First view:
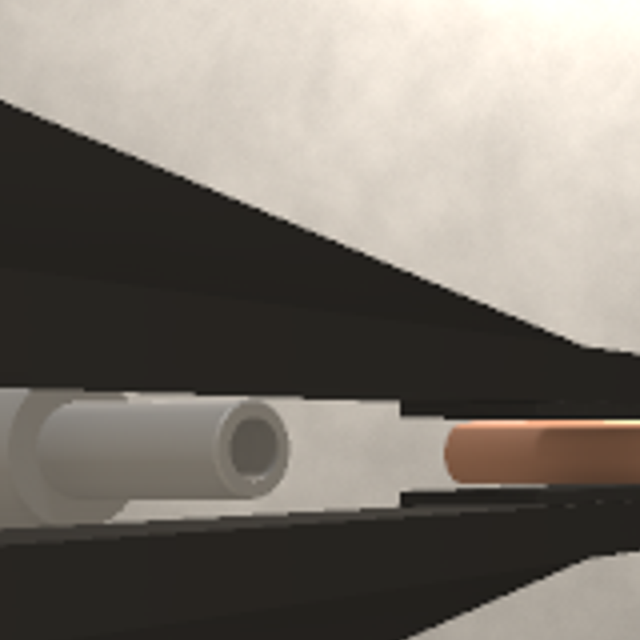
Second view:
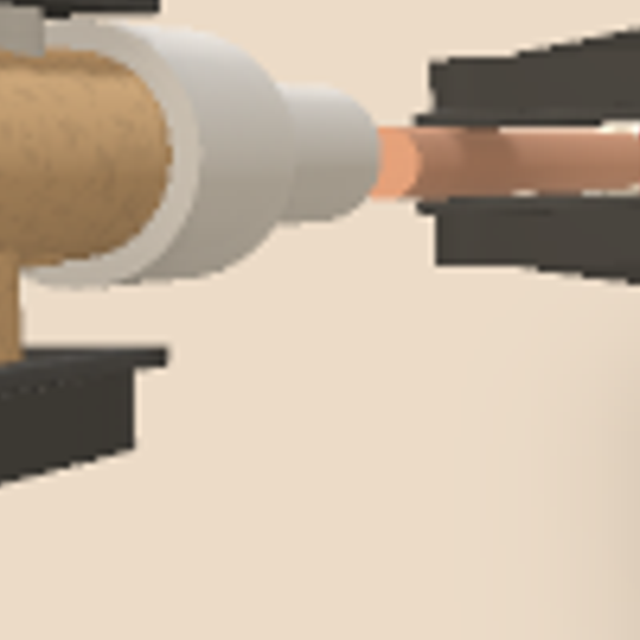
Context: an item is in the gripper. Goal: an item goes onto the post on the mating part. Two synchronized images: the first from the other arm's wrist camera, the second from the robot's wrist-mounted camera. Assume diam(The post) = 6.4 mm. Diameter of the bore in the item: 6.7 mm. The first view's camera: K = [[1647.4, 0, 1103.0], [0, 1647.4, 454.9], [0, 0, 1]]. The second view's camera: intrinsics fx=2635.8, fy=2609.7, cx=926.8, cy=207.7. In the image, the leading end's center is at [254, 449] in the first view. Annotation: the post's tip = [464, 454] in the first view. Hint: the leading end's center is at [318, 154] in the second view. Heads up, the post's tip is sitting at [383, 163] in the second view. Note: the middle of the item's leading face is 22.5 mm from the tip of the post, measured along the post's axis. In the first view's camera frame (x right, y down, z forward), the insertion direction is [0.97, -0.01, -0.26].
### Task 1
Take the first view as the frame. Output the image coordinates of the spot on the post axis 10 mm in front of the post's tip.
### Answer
[382, 454]

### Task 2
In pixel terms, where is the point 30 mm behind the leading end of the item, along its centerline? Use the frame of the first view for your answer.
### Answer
[28, 451]

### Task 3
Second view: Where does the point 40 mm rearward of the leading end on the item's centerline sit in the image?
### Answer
[48, 154]

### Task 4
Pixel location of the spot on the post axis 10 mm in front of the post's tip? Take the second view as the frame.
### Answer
[335, 164]

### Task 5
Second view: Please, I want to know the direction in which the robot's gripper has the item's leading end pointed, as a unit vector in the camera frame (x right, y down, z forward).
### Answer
[0.19, -0.02, 0.98]

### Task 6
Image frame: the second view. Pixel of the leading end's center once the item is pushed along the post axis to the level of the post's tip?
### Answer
[428, 153]

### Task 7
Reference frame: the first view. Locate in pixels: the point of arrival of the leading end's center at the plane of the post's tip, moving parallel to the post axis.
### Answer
[438, 447]

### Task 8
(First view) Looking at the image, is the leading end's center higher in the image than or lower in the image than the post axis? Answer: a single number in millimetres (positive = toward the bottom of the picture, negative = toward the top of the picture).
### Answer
-1

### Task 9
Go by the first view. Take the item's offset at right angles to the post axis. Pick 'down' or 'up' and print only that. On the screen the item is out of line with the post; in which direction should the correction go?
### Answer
down

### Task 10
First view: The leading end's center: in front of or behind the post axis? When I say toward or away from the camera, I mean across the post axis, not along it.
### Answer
in front

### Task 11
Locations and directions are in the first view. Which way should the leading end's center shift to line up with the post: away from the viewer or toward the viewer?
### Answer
away

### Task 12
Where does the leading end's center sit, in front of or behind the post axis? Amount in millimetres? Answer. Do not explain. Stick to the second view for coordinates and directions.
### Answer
in front, 4 mm

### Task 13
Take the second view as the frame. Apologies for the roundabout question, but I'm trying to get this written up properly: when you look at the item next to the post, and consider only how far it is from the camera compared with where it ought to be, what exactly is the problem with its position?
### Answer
It's too close to the camera
